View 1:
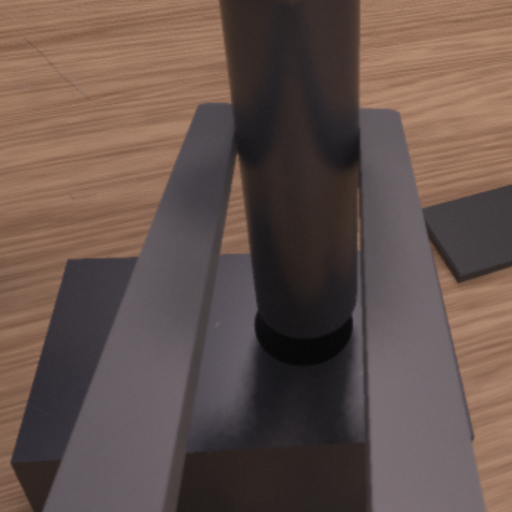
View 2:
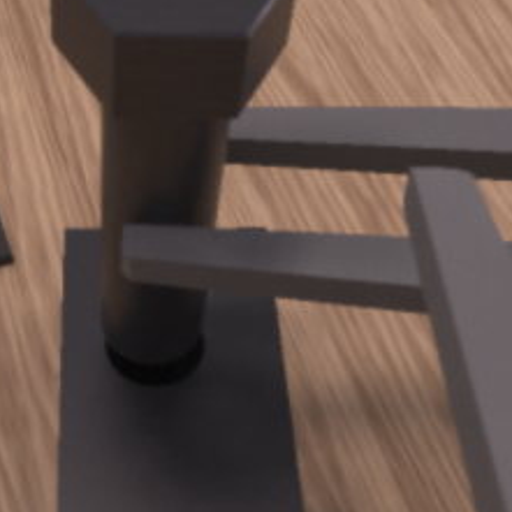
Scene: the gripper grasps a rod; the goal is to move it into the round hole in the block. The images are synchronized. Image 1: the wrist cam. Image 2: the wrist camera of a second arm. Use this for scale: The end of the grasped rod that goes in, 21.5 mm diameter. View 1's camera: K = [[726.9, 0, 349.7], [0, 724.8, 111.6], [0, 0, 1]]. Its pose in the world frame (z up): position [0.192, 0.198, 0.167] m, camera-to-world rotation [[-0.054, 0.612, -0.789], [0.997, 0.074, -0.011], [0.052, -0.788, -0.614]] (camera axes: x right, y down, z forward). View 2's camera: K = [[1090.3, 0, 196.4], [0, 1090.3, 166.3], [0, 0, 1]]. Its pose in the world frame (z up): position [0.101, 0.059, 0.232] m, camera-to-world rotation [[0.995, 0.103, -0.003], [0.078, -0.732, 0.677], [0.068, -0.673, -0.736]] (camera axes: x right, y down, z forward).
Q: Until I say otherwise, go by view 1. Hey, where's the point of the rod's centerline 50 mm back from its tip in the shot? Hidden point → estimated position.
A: x=296, y=115
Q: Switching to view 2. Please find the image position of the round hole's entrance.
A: x=154, y=342
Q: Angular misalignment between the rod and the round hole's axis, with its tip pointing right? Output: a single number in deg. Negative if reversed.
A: 0
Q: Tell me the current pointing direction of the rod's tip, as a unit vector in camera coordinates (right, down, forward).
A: [-0.07, 0.64, 0.77]
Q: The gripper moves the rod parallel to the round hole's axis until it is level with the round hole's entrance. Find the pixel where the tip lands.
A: x=150, y=340
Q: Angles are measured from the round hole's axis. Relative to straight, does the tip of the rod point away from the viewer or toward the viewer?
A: away
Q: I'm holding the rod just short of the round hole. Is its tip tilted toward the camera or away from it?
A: Away from the camera.
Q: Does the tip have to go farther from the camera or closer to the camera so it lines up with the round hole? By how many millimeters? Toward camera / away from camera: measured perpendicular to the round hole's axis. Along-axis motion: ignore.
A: Closer, 0.5 mm
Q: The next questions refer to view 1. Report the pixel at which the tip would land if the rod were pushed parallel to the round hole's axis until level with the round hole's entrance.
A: x=306, y=318
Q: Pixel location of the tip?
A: x=306, y=298
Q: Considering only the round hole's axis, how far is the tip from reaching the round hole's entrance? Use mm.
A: 7.1 mm
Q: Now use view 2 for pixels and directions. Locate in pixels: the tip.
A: x=151, y=322
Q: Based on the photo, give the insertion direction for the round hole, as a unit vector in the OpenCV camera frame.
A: [-0.07, 0.67, 0.74]
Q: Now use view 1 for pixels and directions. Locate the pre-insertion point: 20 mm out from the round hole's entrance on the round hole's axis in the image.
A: x=305, y=262
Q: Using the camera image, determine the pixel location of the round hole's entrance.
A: x=304, y=322
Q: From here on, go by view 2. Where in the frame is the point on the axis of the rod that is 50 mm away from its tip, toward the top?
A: x=161, y=172
